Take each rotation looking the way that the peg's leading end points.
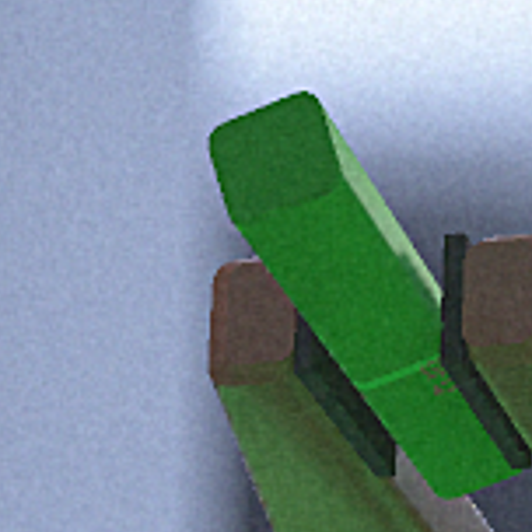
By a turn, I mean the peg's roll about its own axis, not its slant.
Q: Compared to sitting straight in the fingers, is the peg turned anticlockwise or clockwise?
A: clockwise

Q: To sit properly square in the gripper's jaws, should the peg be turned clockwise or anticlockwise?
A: anticlockwise
